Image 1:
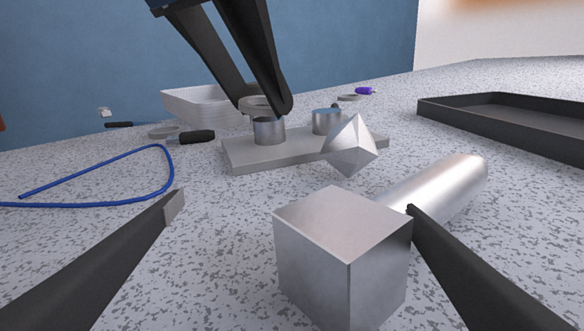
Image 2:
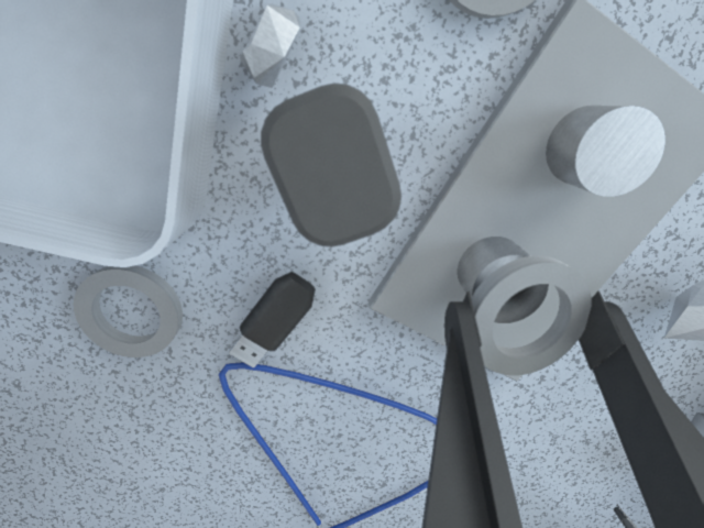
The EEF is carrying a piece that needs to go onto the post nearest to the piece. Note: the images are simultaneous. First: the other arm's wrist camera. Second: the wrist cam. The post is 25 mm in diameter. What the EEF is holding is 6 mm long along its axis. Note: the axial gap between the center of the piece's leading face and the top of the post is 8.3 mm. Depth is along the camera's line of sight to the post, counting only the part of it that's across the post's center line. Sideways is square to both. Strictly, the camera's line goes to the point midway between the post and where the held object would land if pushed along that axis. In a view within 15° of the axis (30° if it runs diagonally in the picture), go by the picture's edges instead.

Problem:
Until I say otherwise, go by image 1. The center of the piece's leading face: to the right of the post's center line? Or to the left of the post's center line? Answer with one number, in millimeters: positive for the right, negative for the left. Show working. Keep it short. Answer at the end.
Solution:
Leading end at (264, 108), post at (268, 118)
Gap along the axis ≈ 8.3 mm
Pushed straight on, it lands at (265, 119)
Its miss has a component of 2.7 px to the left
Scale that way ≈ 1.3 px/mm
Offset = 2.7 / 1.3 = 2.1 mm
Final answer: -2.1
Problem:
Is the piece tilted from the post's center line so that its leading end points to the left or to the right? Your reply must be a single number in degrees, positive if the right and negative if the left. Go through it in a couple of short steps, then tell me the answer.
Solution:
Leading end at (264, 108)
10 mm back along its center line: (264, 95)
If it were straight, that would be at (263, 95)
The difference has a component of 1.5 px to the right
At about 1.36 px/mm, that's 1.5 / 1.36 = 1.1 mm
Its tail end leans asin(1.1 / 10) = 6° that way, so its leading end points to the left
Final answer: -6
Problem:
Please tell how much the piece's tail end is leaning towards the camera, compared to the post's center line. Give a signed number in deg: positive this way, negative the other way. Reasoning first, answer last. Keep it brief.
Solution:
If it were straight, the piece would be seen about 80° from end-on
It's seen about 74° from end-on
Its tail end leans 80 - 74 = 6° nearer to the camera, so its leading end points further from the camera
Final answer: 6
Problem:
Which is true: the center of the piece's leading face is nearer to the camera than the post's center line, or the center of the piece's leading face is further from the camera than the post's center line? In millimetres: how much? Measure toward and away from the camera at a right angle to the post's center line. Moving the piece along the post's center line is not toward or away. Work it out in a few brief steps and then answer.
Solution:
Image 1: leading end at (264, 108), post at (268, 118)
Image 2: leading end at (521, 313), post at (510, 290)
Let g be the gap along the axis, d the offset away from image 1's camera, and s the offset to the right in image 1
s ≈ -2.1 mm
In image 1 it looks 7.4 mm out along the axis: 0.98 g + 0.2 d = 7.4
In image 2 it looks 7.5 mm out along the axis: 0.57 g - 0.82 d - 0.05 s = 7.5
Solving: g = 8.2 mm, d = -3.3 mm
Final answer: nearer, 3.3 mm
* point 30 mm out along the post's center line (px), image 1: (264, 78)
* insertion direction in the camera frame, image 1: [0.07, 0.93, 0.37]
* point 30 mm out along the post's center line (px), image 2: (556, 342)
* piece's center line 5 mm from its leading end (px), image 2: (531, 321)
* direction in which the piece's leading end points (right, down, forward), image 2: [-0.18, -0.38, 0.91]
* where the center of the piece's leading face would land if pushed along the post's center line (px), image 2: (511, 300)
